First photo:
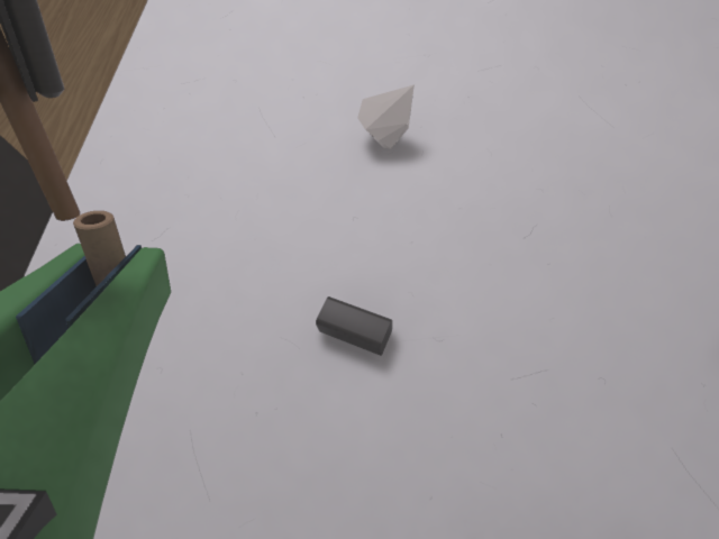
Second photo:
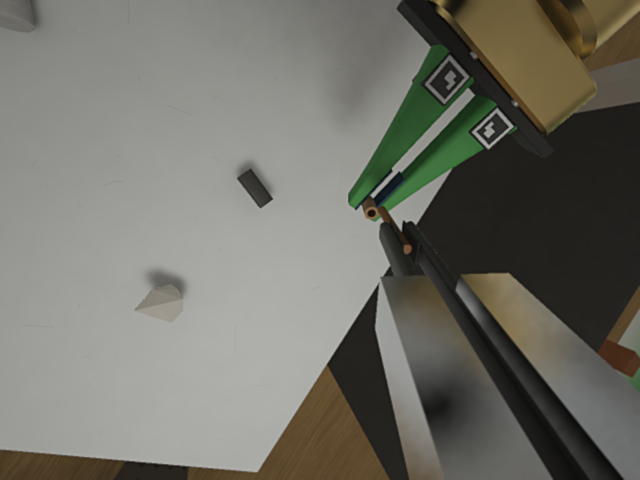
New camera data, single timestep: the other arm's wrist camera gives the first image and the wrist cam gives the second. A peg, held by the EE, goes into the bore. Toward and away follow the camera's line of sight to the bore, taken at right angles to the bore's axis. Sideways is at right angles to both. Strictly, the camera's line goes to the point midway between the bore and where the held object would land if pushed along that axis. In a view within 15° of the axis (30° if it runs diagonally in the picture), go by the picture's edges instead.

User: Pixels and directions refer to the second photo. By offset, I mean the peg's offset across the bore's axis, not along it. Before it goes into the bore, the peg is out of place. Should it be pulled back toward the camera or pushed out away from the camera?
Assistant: Pushed out
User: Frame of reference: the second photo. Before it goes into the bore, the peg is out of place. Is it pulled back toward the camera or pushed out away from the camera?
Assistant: Pulled back
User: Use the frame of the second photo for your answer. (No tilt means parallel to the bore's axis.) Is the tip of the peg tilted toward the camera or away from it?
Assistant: toward
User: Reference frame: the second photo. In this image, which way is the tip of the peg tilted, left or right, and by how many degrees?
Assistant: Left, 3 degrees
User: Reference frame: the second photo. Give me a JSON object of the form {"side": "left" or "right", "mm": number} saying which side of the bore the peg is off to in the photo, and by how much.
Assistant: {"side": "right", "mm": 7}
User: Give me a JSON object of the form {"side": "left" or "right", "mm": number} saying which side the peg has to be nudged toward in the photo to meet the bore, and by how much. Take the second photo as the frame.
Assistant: {"side": "left", "mm": 7}
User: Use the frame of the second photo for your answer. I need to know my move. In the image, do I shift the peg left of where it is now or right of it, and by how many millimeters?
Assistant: Left of it, 7 mm
